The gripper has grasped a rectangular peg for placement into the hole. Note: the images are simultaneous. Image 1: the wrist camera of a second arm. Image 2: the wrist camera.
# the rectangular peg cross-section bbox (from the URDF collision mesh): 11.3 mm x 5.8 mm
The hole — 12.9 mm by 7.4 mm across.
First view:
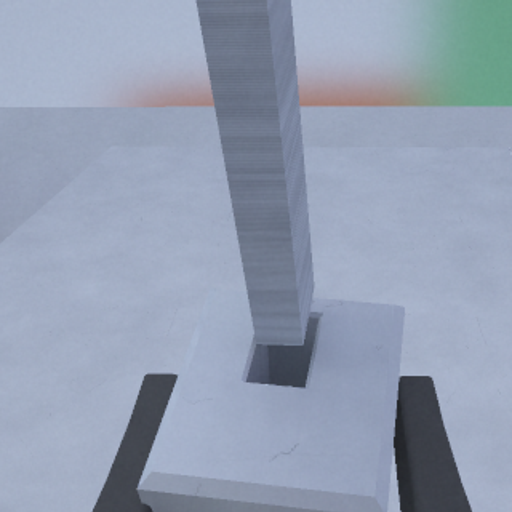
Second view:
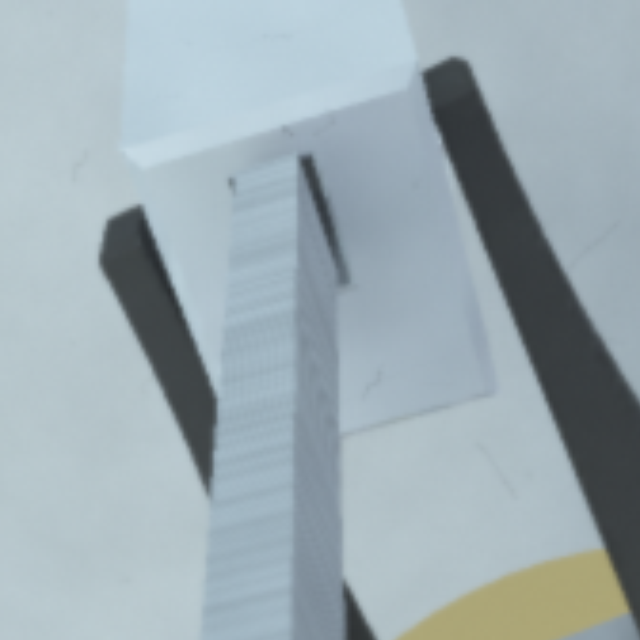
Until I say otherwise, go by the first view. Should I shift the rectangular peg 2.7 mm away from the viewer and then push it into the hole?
No. That move goes the wrong way. Tilt the rectangular peg's rear end 3.5 degrees to the right, pivoting on its tip. Shift the rectangular peg 2.7 mm toward the viewer. Then guide it straight in.
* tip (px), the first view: (286, 314)
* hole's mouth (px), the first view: (283, 345)
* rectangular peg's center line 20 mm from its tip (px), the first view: (268, 168)
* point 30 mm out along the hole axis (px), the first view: (272, 115)
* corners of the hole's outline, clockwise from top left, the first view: (264, 310), (319, 315), (305, 385), (245, 379)
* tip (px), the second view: (286, 221)
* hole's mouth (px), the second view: (294, 234)
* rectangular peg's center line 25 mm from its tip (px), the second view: (283, 361)
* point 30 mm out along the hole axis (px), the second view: (314, 399)
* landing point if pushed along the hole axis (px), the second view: (285, 207)
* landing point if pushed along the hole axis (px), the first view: (287, 331)
